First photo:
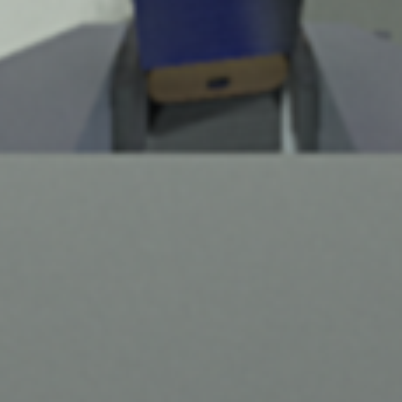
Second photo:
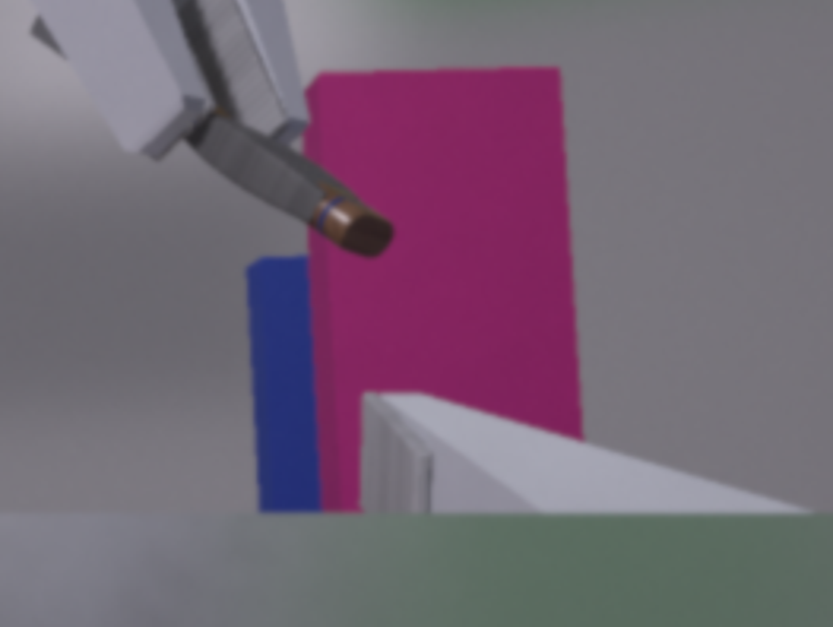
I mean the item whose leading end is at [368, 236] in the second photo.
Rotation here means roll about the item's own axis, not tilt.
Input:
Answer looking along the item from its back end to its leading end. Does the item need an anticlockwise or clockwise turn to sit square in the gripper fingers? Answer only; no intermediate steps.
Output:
clockwise
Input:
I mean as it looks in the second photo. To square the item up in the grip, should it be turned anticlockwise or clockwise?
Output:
anticlockwise
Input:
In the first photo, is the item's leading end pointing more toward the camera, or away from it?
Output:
away
